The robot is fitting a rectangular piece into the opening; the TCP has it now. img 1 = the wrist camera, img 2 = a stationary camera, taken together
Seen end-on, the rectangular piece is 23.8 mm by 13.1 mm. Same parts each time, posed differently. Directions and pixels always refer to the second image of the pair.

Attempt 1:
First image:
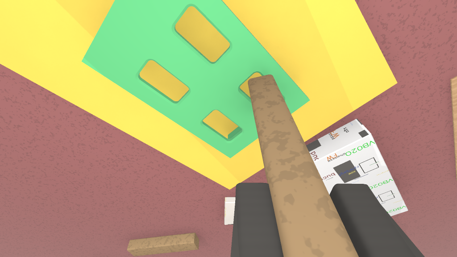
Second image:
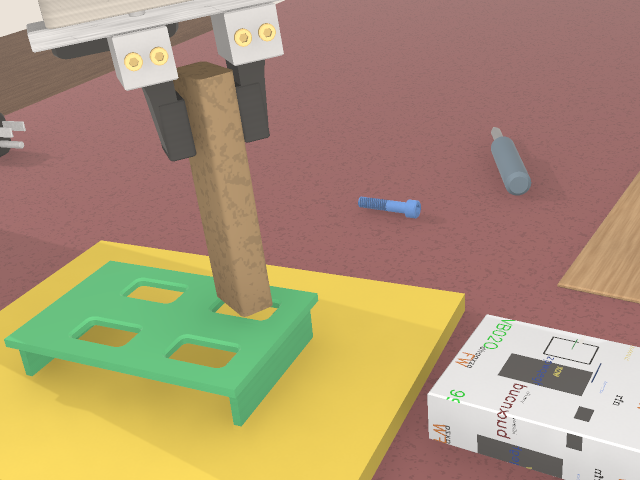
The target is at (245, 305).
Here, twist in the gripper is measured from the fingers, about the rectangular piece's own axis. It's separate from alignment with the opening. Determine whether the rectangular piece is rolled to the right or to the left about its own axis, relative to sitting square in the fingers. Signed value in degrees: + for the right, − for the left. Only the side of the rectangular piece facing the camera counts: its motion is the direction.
13
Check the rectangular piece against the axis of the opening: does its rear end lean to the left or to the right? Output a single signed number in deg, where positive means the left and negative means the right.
2
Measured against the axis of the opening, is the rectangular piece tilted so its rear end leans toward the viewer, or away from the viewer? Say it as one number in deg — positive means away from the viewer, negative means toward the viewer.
1
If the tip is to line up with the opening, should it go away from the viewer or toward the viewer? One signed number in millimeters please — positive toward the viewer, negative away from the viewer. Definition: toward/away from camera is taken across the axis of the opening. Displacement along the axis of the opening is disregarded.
-0.1
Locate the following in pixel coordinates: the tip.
(244, 299)
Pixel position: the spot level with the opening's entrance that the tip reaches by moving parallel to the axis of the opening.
(245, 305)

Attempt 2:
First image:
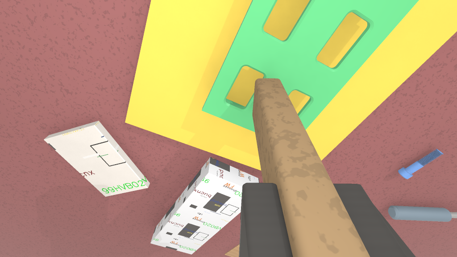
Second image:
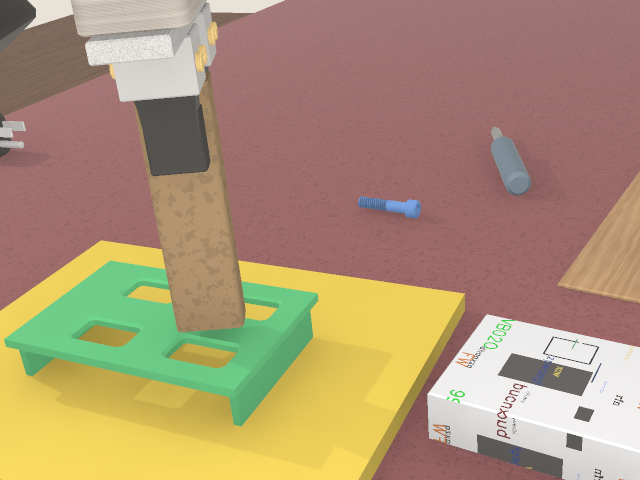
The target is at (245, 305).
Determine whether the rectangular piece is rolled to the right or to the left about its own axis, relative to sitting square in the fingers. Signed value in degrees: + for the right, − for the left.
0
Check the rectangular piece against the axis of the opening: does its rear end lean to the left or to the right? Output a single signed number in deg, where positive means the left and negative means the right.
0
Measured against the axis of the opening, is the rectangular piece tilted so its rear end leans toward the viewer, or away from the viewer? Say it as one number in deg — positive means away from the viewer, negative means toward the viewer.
0
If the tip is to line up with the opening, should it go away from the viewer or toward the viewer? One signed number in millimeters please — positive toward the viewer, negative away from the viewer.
-14.7
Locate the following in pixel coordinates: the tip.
(211, 320)
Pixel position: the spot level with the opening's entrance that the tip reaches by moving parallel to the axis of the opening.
(213, 331)

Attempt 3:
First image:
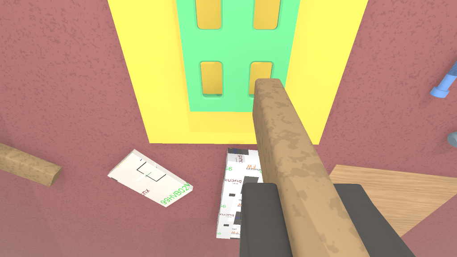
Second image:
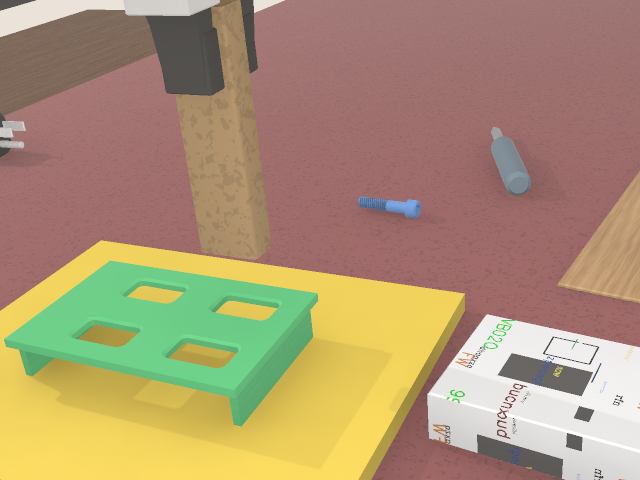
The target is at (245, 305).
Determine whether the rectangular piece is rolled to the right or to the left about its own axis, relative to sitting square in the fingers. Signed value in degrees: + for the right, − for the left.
0
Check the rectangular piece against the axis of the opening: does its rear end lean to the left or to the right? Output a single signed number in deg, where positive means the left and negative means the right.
0
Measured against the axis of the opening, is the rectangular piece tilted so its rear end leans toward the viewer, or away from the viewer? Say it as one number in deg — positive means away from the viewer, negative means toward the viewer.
0
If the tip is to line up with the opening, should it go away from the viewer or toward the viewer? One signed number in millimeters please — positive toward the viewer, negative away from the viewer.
0.0
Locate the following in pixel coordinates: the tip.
(236, 248)
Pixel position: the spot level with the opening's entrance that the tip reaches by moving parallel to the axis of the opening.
(245, 305)

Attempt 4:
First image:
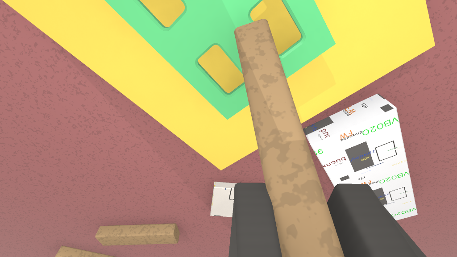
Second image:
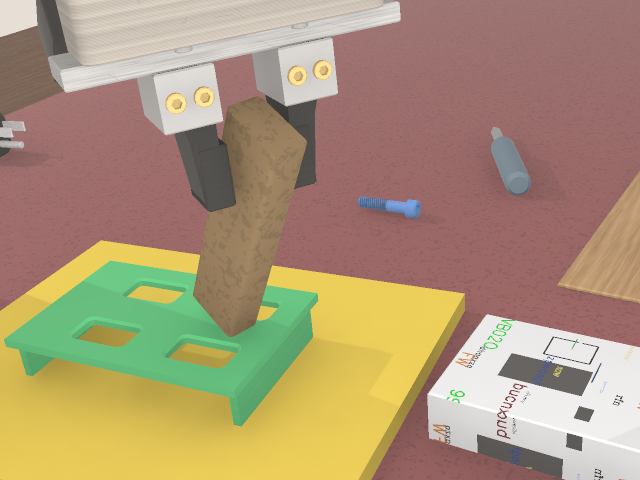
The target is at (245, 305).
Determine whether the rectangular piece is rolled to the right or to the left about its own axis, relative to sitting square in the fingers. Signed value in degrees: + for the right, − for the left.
15
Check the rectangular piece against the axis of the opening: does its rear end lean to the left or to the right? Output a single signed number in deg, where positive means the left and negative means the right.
-14
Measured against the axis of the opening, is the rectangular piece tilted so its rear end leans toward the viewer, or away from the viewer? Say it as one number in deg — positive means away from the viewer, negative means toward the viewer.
-24
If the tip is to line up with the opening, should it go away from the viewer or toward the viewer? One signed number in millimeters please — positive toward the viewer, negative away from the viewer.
-9.1
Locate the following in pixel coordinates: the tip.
(224, 308)
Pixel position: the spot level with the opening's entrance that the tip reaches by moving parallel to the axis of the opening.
(226, 321)

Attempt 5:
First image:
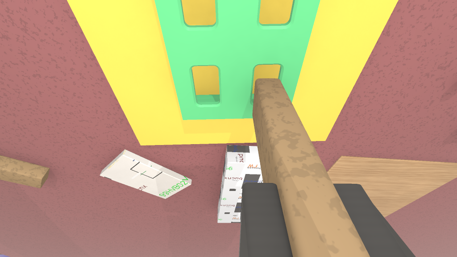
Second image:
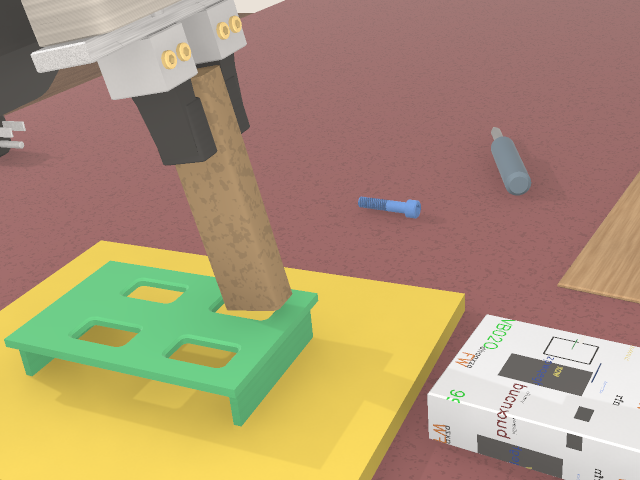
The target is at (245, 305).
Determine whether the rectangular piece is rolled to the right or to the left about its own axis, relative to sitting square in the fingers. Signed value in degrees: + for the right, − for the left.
0
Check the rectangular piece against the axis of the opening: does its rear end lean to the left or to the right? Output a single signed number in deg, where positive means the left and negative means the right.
10
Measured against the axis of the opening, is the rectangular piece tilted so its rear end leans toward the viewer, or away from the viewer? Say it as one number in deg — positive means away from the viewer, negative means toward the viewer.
4
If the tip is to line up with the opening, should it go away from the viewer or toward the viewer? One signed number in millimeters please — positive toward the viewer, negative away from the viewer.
-3.2
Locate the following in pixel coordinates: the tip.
(259, 301)
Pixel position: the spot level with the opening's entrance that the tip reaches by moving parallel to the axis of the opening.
(260, 307)
